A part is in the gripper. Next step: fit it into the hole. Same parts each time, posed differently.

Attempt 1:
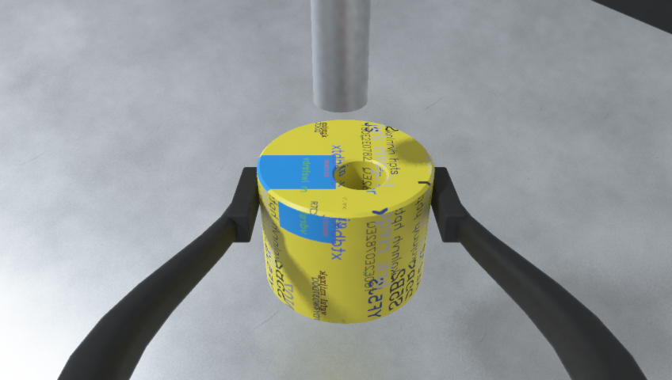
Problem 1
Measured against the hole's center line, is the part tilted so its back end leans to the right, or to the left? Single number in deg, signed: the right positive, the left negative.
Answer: 0
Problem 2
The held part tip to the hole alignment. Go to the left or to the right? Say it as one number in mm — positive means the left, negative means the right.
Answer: -6
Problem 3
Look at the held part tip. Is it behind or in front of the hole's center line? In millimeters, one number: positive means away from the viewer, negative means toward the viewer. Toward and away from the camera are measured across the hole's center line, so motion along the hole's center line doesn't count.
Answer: 3
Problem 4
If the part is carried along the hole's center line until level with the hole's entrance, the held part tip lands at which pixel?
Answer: (340, 167)

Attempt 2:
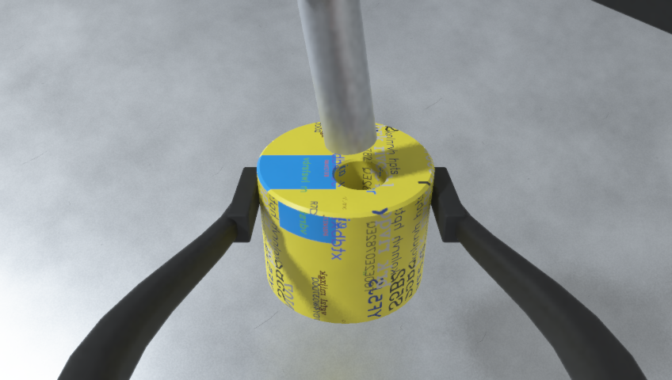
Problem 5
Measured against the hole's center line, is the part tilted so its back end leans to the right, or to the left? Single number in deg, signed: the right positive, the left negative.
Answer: -8
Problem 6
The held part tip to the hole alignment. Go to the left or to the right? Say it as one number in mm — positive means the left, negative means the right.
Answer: -3
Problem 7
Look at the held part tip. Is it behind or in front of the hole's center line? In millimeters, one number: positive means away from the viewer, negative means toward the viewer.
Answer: 1
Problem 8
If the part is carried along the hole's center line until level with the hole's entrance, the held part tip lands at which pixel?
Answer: (350, 171)
